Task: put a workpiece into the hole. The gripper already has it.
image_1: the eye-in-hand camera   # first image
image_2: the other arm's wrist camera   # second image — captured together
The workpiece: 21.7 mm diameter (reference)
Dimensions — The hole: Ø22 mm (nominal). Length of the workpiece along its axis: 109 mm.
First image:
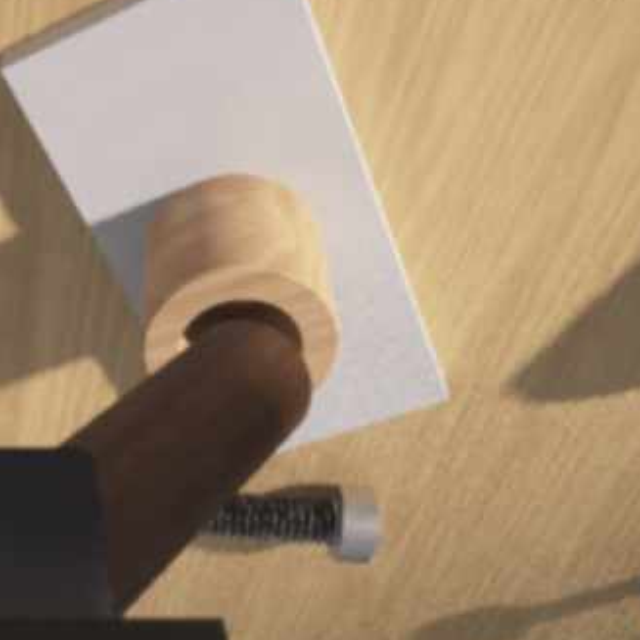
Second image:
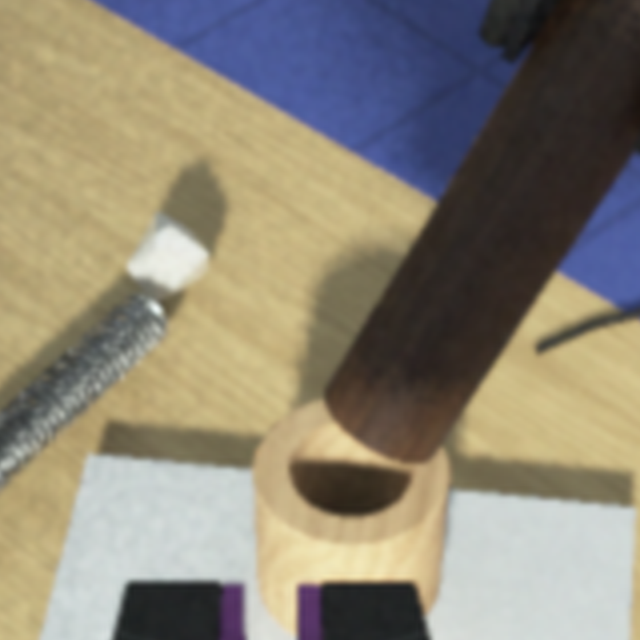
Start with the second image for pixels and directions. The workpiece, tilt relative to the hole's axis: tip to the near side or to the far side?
Near side

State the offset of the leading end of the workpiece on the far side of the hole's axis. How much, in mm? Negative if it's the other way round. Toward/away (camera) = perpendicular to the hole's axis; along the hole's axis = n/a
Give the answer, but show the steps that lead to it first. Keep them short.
The second image: tip at (380, 421), hole at (351, 469)
The first image: tip at (248, 383), hole at (240, 350)
Let g be the gap along the axis, d the offset away from the second image's camera, and s the offset to the right in the second image
s ≈ 4.8 mm
In the second image it looks 8.1 mm out along the axis: 0.64 g + 0.77 d - 0.01 s = 8.1
In the first image it looks 0.8 mm across the axis (right is positive): -0.93 d - 0.38 s = 0.8
Solving: g = 16.1 mm, d = -2.8 mm
Answer: -2.8

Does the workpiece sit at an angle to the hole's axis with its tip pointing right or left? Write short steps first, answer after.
Tip at (380, 421)
50 mm back along its center line: (535, 176)
If it were straight, that would be at (389, 195)
The difference has a component of 148.9 px right
At about 6.67 px/mm, that's 148.9 / 6.67 = 22.3 mm
Its tail end leans asin(22.3 / 50) = 26° that way, so its tip points left
Answer: Left
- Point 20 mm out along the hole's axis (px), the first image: (246, 425)
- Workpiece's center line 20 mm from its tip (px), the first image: (197, 429)
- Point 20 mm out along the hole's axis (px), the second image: (352, 391)
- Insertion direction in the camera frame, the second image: [0.02, 0.58, 0.81]
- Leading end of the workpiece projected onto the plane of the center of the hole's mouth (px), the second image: (378, 482)
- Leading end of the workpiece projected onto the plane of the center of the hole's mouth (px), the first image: (242, 324)
